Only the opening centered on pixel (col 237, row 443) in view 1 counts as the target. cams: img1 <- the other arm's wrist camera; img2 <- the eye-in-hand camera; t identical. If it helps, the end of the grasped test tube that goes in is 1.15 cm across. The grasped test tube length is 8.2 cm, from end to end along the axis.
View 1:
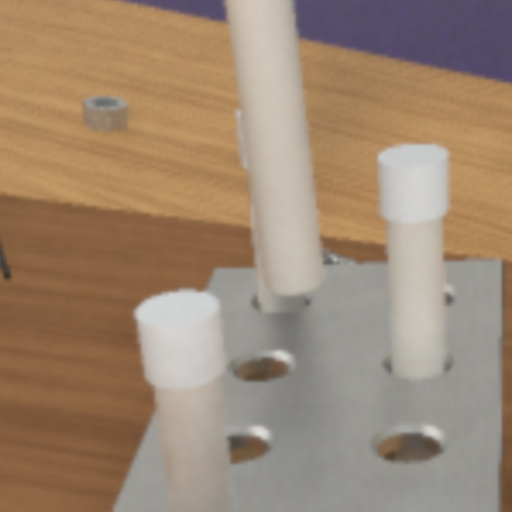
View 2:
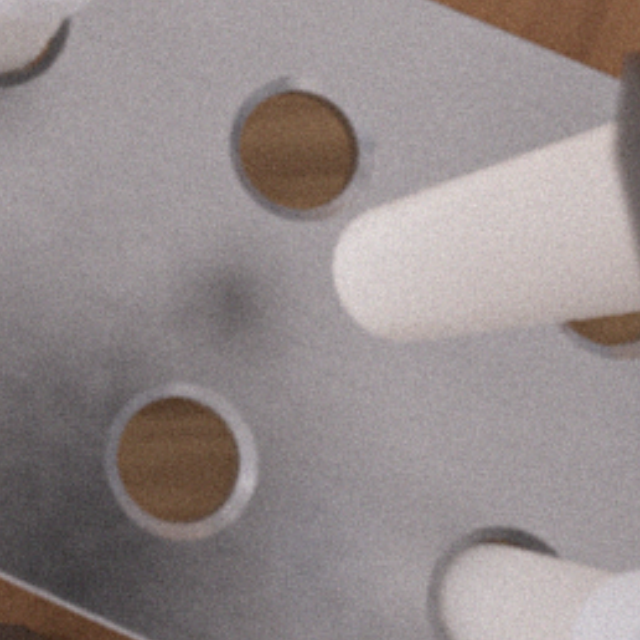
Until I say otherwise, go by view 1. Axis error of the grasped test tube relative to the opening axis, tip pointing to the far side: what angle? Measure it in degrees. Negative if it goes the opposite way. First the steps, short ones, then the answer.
If it were straight, the grasped test tube would be seen about 66° from end-on
It's seen about 68° from end-on
Its rear end leans 68 - 66 = 2° to the far side, so its tip points to the near side
=> -2
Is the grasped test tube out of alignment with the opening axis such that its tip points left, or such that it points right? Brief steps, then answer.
Tip at x=294, y=284
50 mm back along its center line: x=260, y=12
If it were straight, that would be at x=273, y=12
The difference has a component of 12.6 px left
At about 5.88 px/mm, that's 12.6 / 5.88 = 2.1 mm
Its rear end leans asin(2.1 / 50) = 2° that way, so its tip points right
=> right
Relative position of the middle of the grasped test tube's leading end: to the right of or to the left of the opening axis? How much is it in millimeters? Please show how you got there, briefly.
Tip at x=294, y=284, opening at x=237, y=443
Gap along the axis ≈ 31.9 mm
Pushed straight in, it lands at x=306, y=430
Its miss has a component of 70.1 px right
Scale that way ≈ 4.97 px/mm
Offset = 70.1 / 4.97 = 14.1 mm
=> right, 14.1 mm
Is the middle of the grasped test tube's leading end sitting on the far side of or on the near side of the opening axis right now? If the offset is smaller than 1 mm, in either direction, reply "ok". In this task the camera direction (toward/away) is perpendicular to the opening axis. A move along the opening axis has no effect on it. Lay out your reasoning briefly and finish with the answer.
View 1: tip at x=294, y=284, opening at x=237, y=443
View 2: tip at x=396, y=273, opening at x=302, y=148
Let g be the gap along the axis, d the offset away from view 1's camera, and s the offset to the right in view 1
s ≈ 14.1 mm
In view 1 it looks 28.7 mm out along the axis: 0.87 g + 0.5 d - 0.01 s = 28.7
In view 2 it looks 2.5 mm out along the axis: 0.27 g + 0.77 d - 0.58 s = 2.5
Solving: g = 31.5 mm, d = 2.8 mm
=> far side
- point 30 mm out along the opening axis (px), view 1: x=222, y=307
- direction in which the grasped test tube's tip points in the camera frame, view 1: [0.16, 0.84, 0.52]
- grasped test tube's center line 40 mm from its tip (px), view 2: x=605, y=222
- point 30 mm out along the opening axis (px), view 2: x=388, y=109
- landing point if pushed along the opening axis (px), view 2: x=302, y=288
